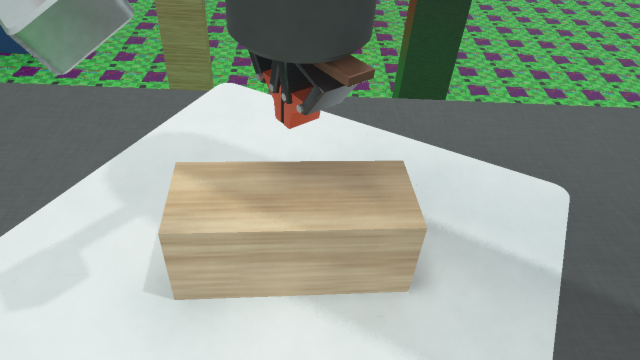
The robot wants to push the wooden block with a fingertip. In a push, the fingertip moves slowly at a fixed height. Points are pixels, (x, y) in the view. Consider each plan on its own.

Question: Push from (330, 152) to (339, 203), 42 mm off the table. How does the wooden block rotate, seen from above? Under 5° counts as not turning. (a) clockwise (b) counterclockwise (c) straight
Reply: a

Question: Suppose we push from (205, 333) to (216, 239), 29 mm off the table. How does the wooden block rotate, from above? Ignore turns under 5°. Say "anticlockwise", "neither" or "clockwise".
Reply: clockwise
